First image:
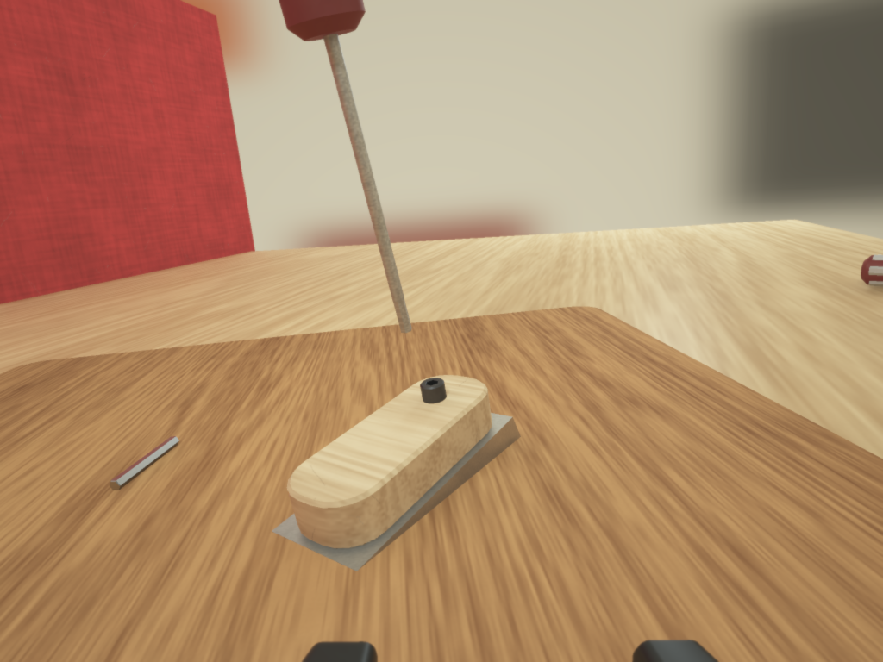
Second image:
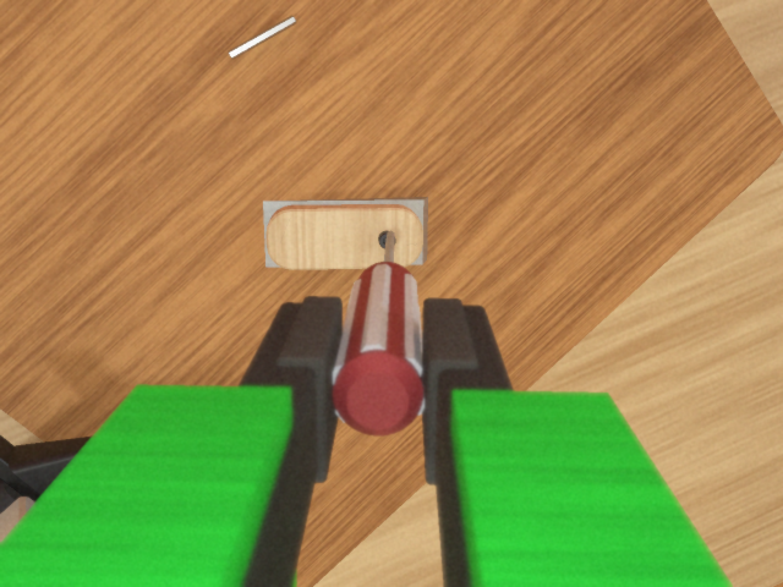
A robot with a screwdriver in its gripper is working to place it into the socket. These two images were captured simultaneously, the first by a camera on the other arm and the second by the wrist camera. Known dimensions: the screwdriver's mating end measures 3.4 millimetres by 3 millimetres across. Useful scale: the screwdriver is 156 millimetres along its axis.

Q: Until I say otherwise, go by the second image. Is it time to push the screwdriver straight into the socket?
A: No. Tilt the screwdriver's back end 6.4 degrees right, pivoting on its tip. Shift the screwdriver 6.0 mm toward the bottom of the picture. Then push it straight in.
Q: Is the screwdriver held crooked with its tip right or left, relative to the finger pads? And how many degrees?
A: 0.0 degrees
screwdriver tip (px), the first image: (406, 330)
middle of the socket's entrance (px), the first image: (431, 382)
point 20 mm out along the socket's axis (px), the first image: (420, 318)
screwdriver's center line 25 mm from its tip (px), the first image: (385, 249)
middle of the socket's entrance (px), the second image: (387, 241)
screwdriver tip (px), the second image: (390, 234)
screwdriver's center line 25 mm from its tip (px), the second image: (389, 248)
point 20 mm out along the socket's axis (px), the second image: (392, 251)
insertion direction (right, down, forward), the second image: [-0.10, -0.27, 0.96]
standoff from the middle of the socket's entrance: 15.8 mm
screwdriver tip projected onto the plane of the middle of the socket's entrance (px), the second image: (387, 227)
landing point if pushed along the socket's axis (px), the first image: (415, 379)
